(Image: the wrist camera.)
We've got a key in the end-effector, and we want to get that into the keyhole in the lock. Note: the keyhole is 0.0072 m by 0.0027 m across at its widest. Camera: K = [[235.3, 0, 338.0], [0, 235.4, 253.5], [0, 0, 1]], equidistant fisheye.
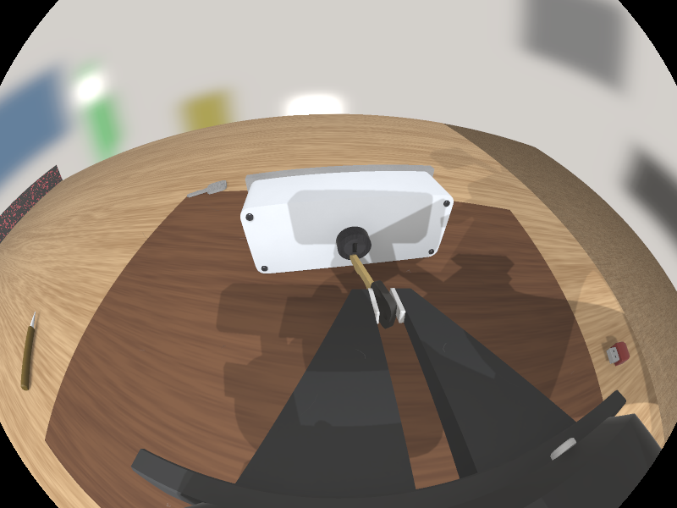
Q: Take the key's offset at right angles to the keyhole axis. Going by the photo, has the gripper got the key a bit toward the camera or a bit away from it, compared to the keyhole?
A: A bit toward the camera, 4.1 mm.
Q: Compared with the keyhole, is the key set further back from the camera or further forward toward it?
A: Further forward
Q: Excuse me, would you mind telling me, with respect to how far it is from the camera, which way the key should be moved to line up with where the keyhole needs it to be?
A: Farther from the camera
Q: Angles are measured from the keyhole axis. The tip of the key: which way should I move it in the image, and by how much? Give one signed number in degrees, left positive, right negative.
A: -13°
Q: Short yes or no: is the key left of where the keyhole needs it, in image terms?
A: Yes
